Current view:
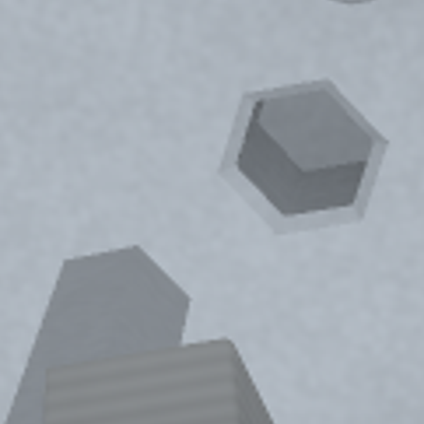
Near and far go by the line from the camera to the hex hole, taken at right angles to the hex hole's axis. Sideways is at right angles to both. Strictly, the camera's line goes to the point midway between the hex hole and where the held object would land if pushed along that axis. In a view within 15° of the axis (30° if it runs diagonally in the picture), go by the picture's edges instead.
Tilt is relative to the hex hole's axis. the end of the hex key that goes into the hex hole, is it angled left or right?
left
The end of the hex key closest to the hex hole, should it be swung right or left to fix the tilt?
It should be swung right.
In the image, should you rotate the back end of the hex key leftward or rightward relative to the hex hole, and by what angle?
Leftward, 5°
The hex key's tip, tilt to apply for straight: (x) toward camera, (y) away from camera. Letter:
x
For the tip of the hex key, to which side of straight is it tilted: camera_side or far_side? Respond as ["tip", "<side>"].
["tip", "far_side"]
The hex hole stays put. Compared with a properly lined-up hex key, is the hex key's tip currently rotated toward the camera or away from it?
The tip is rotated 4° away from the camera.
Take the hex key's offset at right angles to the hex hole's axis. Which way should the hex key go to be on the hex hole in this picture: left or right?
right
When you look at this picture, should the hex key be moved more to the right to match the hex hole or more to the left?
right
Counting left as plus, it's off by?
4 mm
